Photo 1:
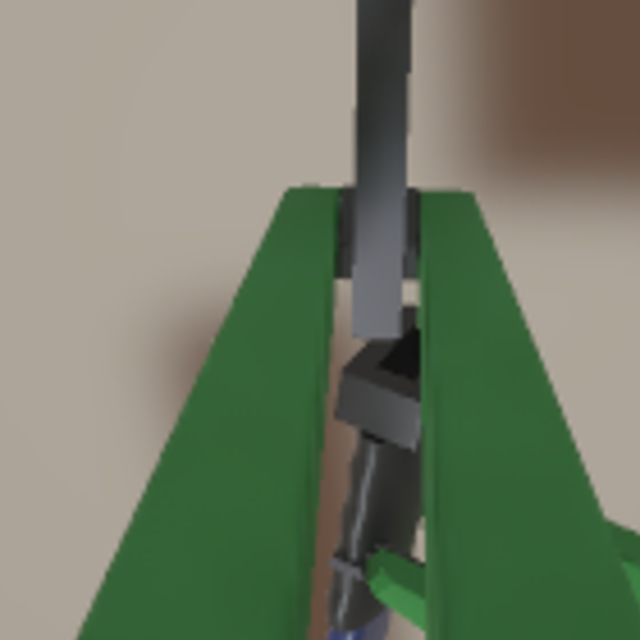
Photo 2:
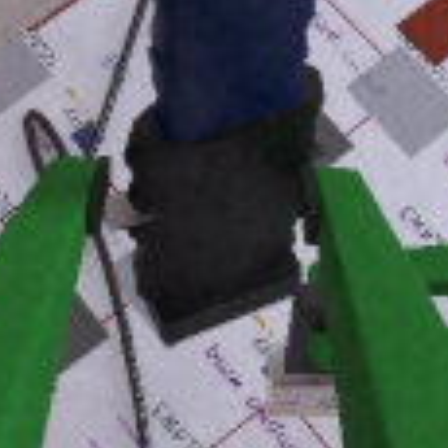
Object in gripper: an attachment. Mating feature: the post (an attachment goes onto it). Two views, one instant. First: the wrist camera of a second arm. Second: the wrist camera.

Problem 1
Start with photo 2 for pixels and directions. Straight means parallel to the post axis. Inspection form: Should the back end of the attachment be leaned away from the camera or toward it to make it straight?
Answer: The back end should be leaned 7° toward the camera.

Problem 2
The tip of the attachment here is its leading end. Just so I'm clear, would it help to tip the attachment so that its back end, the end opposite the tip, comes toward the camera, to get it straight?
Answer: Yes

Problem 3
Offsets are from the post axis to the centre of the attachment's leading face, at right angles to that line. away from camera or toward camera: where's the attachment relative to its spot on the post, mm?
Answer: toward camera, 9.6 mm

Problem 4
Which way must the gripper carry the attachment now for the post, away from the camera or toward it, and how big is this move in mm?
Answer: Away from the camera, 9.6 mm.

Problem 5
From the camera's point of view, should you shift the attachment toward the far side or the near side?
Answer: The far side

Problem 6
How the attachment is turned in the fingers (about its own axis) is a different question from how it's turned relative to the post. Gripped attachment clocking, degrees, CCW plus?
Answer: +26°

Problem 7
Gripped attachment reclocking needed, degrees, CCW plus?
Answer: -26°

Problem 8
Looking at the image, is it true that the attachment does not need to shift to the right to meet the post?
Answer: No

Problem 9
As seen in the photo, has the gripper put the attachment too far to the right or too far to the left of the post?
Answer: It has put it too far to the left.

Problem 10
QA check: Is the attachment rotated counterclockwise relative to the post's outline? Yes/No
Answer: Yes

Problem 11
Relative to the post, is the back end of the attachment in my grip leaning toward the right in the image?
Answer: Yes
